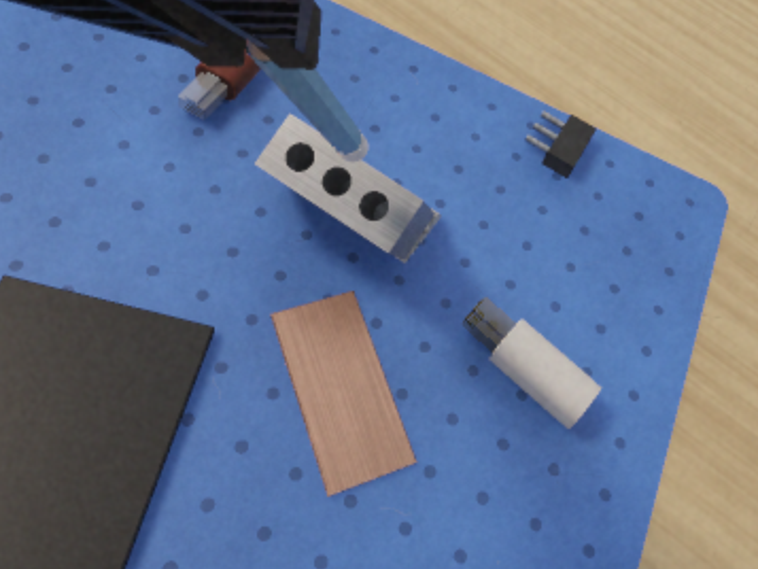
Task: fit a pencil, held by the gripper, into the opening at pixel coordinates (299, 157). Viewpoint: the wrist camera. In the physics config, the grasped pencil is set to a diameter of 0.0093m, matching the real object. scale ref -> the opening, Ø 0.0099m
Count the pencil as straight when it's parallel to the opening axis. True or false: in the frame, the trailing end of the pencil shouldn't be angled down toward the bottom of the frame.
False

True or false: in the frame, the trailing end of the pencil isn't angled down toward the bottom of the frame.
True

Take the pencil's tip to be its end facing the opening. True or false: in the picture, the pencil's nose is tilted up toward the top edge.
False

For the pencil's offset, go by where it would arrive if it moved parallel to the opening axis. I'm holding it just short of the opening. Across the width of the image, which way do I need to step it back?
To the left.

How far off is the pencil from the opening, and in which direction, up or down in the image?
1.4 mm down

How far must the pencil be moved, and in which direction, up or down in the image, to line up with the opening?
1.4 mm up

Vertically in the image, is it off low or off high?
Low
